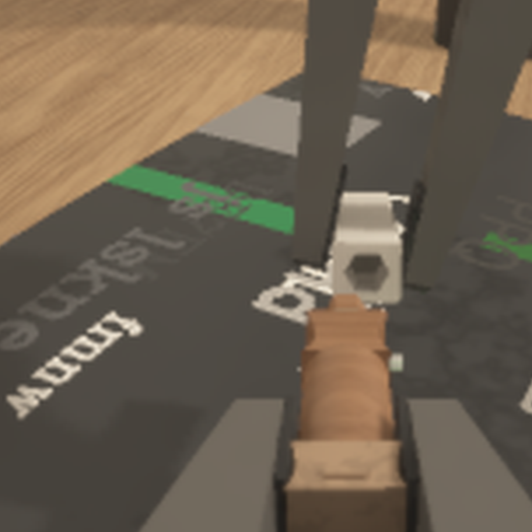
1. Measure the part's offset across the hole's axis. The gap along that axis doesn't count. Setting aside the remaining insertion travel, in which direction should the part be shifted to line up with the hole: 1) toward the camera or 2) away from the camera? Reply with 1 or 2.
1
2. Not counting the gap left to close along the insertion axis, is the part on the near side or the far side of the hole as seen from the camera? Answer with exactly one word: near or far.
far
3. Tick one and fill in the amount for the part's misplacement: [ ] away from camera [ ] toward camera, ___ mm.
Away from camera, 4.5 mm
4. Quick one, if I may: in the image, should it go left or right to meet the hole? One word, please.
right
